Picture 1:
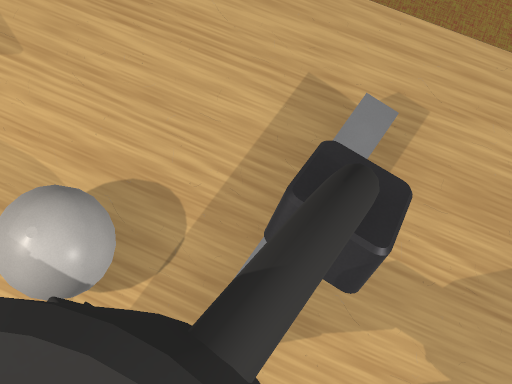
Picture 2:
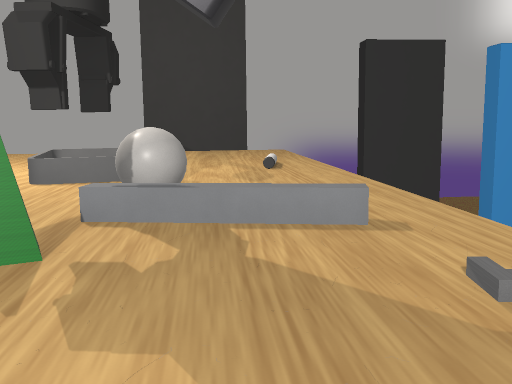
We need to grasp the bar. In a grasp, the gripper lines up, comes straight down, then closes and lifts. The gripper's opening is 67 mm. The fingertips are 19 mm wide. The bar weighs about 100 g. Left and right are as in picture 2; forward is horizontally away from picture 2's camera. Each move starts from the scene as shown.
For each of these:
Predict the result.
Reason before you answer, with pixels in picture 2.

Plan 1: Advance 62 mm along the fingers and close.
Open fingertips: (59, 209) and (99, 194)
Their height above the table: 14 mm
Way in: clear.
The fingers overlap it by 10 mm from their tips.
Width at the pads: 23 mm
Once gripped, the pads press on it head-on.
Weight: about 100 g
Center of mass: (222, 202), 95 mm horizontally from the middle of where it's gripped
The pads can hold that.
Answer: It's held firmly, and lifts cleanly.

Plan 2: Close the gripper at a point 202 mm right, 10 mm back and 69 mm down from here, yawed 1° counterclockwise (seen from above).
Open fingertips: (386, 220) and (365, 202)
Their height above the table: 7 mm
Way in: clear.
The fingers overlap it by 17 mm from their tips.
Width at the pads: 23 mm
Once gripped, the pads press on it head-on.
Weight: about 100 g
Center of mass: (222, 202), 97 mm horizontally from the middle of where it's gripped
The pads can hold that.
Answer: It's held firmly, and lifts cleanly.

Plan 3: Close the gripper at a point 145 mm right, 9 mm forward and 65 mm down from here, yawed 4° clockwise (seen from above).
Open fingertips: (285, 209) and (292, 194)
Their height above the table: 11 mm
Way in: clear.
The fingers overlap it by 13 mm from their tips.
Width at the pads: 25 mm
Once gripped, the pads press on it head-on.
Weight: about 100 g
Center of mass: (222, 202), 45 mm horizontally from the middle of where it's gripped
The pads can hold that.
Answer: It's held firmly, and lifts cleanly.

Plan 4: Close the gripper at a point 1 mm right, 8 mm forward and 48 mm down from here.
Open fingertips: (64, 185) and (103, 174)
Their height above the table: 28 mm
Way in: clear.
Between the pads: nothing. They close 4 mm short of it.
Answer: The fingers miss it, and close on air.

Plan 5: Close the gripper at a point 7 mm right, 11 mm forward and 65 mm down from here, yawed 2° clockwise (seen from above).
Open fingertips: (75, 210) and (114, 195)
Their height above the table: 11 mm
Way in: clear.
The fingers overlap it by 13 mm from their tips.
Width at the pads: 23 mm
Once gripped, the pads press on it head-on.
Weight: about 100 g
Center of mass: (222, 202), 92 mm horizontally from the middle of where it's gripped
The pads can hold that.
Answer: It's held firmly, and lifts cleanly.

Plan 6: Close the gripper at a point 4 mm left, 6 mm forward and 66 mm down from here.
Open fingertips: (57, 214) and (97, 198)
Their height above the table: 10 mm
Way in: clear.
The fingers overlap it by 15 mm from their tips.
Width at the pads: 23 mm
Once gripped, the pads press on it head-on.
Weight: about 100 g
Center of mass: (222, 202), 97 mm horizontally from the middle of where it's gripped
The pads can hold that.
Answer: It's held firmly, and lifts cleanly.
